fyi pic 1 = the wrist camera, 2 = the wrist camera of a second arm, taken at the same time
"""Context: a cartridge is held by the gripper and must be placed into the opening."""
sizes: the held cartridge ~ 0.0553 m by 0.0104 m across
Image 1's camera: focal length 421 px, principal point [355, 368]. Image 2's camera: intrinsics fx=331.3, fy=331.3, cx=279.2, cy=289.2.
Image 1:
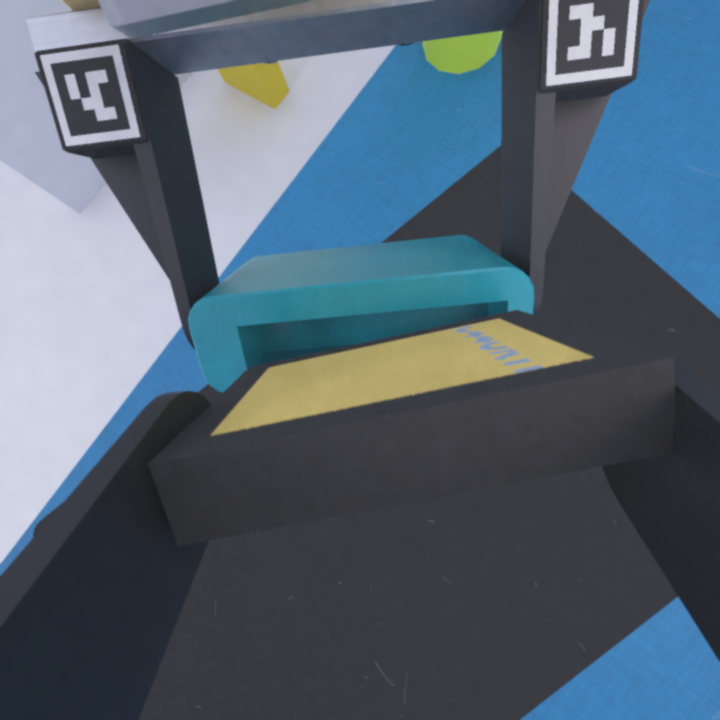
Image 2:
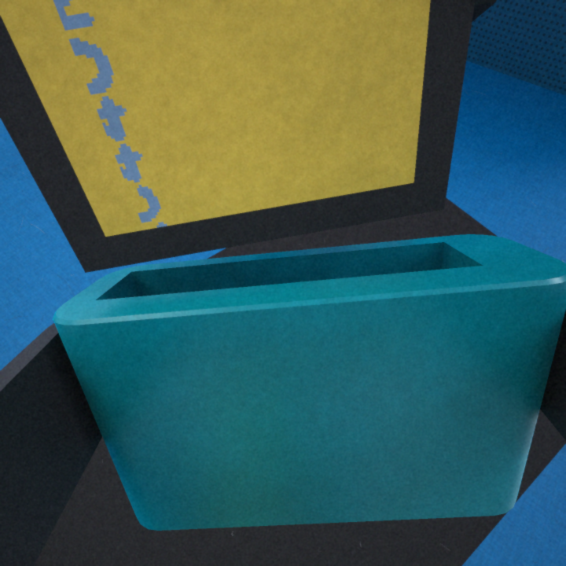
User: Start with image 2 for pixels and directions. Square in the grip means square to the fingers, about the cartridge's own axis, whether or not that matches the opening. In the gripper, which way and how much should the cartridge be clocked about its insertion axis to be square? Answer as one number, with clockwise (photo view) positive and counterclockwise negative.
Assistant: 6°
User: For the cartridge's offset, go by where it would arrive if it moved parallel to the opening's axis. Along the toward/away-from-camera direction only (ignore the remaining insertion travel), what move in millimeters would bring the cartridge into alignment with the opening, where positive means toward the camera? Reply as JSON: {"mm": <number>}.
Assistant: {"mm": 2.5}
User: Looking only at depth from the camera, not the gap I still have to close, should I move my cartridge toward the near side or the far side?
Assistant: Toward the near side.
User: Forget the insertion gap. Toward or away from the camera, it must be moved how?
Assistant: Toward the camera
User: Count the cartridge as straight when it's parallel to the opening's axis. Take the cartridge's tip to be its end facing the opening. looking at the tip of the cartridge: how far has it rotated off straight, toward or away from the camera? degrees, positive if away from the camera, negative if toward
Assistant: +11°
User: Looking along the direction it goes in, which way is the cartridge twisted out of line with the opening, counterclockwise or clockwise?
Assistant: It's twisted 7° counterclockwise out of line.
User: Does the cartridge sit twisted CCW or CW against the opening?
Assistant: It sits twisted 7° CCW.
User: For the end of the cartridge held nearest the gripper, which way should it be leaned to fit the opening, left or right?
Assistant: right
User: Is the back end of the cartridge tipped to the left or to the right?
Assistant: left
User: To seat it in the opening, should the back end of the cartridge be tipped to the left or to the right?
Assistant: right
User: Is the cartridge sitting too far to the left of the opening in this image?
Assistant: Yes
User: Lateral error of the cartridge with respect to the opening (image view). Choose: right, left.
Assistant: Left
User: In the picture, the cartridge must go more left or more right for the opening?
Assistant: More right
